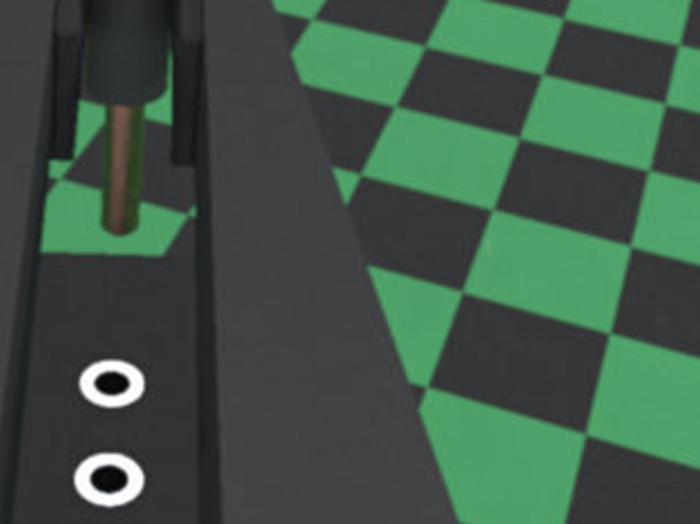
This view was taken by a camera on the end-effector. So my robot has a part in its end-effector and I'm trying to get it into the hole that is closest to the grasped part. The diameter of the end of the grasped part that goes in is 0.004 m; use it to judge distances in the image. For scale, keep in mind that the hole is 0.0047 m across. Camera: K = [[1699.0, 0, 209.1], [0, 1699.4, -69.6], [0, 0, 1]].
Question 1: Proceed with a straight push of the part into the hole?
Yes. It's lined up and straight, so guide it straight in.

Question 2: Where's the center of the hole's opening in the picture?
[109, 479]

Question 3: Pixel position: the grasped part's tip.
[119, 228]

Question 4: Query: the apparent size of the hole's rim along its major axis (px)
41 px

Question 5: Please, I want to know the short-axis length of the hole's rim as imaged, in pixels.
31 px

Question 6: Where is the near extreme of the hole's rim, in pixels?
[108, 495]

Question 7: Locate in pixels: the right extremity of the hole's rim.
[129, 480]

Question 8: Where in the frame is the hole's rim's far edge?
[109, 464]

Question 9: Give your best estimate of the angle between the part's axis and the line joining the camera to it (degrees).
52°

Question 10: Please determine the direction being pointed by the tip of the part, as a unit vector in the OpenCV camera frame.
[-0.06, 0.88, 0.47]

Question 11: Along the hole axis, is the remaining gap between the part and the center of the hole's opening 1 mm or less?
no

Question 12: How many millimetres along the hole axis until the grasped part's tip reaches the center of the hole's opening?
35.6 mm

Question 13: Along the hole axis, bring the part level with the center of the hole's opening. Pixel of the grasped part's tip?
[107, 477]
